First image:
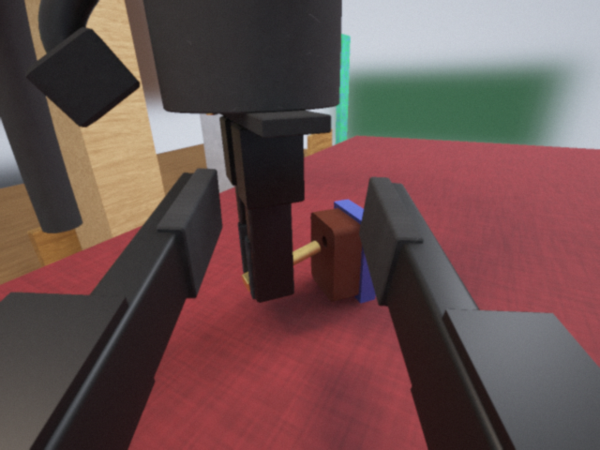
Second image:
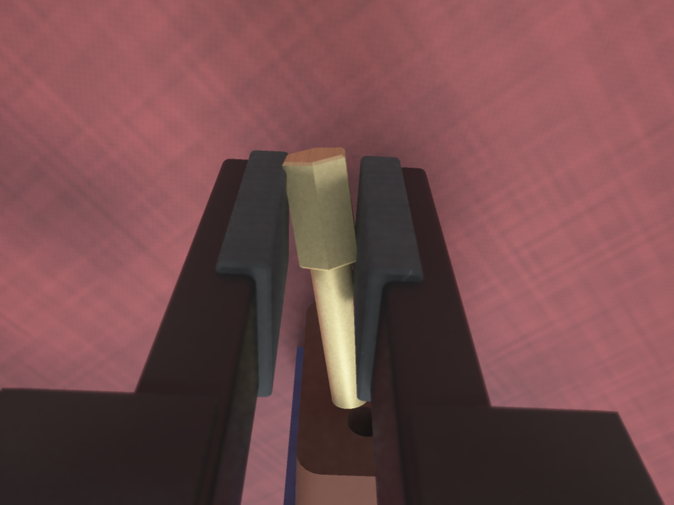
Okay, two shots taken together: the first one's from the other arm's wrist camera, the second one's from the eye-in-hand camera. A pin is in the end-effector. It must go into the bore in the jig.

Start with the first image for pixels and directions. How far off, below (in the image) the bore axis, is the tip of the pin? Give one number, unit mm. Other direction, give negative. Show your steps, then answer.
Tip at [317, 246], bore at [324, 241]
Gap along the axis ≈ 7.3 mm
Pushed straight in, it lands at [327, 244]
Its miss has a component of 2.9 px toward the bottom of the picture
Scale that way ≈ 1.5 px/mm
Offset = 2.9 / 1.5 = 1.9 mm
Answer: +1.9
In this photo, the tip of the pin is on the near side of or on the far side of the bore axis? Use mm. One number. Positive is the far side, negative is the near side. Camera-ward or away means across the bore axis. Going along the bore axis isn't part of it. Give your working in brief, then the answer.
The first image: tip at [317, 246], bore at [324, 241]
The second image: tip at [350, 396], bore at [366, 421]
Let g be the gap along the axis, d the offset away from the first image's camera, and s the offset downward in the first image
s ≈ 1.9 mm
In the first image it looks 5.5 mm out along the axis: 0.93 g + 0.38 d = 5.5
In the second image it looks -3.8 mm across the axis (right is positive): 0.8 d - 0.61 s = -3.8
Solving: g = 7.3 mm, d = -3.3 mm
Answer: -3.3
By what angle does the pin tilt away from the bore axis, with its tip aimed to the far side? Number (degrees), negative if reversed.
+4
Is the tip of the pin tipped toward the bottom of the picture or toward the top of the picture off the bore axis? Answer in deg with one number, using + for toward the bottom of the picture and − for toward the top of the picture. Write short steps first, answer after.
Tip at [317, 246]
50 mm back along its center line: [248, 282]
If it were straight, that would be at [241, 261]
The difference has a component of 21.6 px toward the bottom of the picture
At about 1.68 px/mm, that's 21.6 / 1.68 = 12.9 mm
Its tail end leans asin(12.9 / 50) = 15° that way, so its tip points toward the top of the picture
Answer: -15
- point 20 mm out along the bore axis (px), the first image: [296, 247]
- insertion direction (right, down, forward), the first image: [0.93, -0.16, 0.31]
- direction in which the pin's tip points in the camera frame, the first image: [0.83, -0.40, 0.38]
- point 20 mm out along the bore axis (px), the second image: [374, 352]
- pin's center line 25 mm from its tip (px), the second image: [334, 290]
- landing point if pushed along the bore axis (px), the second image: [348, 420]
